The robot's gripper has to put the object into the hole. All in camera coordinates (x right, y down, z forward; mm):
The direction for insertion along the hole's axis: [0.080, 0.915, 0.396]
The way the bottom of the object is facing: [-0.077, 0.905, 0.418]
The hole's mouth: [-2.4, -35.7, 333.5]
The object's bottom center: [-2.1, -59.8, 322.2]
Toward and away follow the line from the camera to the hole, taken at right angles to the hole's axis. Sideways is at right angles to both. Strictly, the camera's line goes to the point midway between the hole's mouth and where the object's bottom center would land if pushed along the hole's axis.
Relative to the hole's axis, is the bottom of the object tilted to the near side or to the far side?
far side
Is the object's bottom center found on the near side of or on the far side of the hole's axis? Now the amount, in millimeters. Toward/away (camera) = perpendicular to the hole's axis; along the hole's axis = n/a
0.8 mm to the near side
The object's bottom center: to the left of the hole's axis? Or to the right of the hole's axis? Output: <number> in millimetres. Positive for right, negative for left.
2.4
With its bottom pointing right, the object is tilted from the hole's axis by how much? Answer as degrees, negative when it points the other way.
-9
